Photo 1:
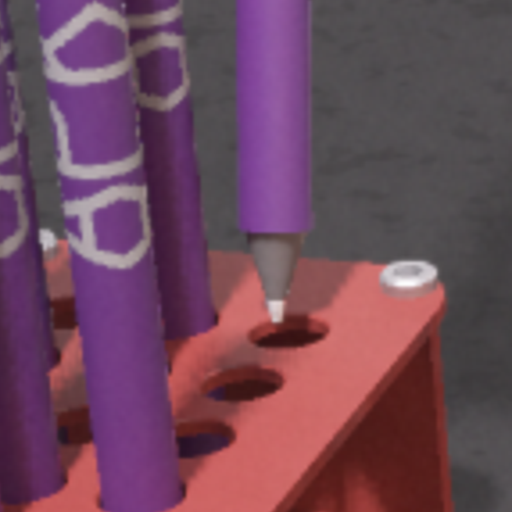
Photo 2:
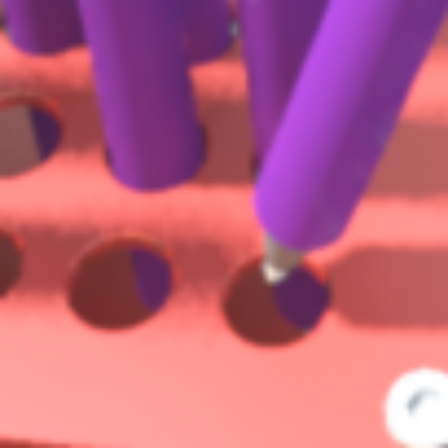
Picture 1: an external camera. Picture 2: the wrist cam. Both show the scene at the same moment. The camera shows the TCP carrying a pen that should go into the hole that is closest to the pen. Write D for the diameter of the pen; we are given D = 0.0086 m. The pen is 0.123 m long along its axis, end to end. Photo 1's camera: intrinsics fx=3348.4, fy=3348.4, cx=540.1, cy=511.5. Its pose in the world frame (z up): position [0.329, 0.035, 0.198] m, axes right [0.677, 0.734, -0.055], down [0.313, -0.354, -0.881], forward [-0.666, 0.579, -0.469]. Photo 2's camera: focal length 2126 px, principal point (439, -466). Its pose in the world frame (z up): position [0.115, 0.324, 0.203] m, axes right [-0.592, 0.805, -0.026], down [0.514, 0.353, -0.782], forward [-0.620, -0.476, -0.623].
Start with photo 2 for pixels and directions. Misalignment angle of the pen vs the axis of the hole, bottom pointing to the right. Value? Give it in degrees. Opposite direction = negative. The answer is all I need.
-17.6
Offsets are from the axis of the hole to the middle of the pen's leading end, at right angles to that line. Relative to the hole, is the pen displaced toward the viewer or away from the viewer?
Away from the viewer
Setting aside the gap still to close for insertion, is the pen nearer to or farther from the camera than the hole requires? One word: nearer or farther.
farther
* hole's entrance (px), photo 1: (288, 331)
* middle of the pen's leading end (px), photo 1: (276, 322)
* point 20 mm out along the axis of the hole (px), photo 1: (272, 172)
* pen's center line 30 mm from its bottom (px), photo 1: (273, 63)
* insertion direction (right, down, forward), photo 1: [0.05, 0.88, 0.47]
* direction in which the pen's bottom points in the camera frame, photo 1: [0.00, 0.98, 0.18]
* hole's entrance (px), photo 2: (275, 297)
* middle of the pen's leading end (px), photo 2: (272, 276)
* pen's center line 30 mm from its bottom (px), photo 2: (361, 70)
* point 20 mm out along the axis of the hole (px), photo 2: (257, 160)
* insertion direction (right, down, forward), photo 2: [0.03, 0.78, 0.62]
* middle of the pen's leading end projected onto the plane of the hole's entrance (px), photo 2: (273, 284)
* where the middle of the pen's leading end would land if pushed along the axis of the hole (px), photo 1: (277, 331)
